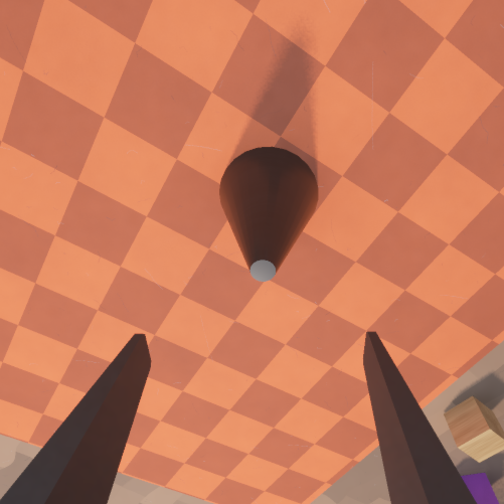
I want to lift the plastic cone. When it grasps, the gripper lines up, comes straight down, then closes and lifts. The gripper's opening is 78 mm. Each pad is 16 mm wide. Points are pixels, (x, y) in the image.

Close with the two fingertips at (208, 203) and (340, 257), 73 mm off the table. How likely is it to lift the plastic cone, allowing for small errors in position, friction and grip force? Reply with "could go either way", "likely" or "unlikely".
could go either way
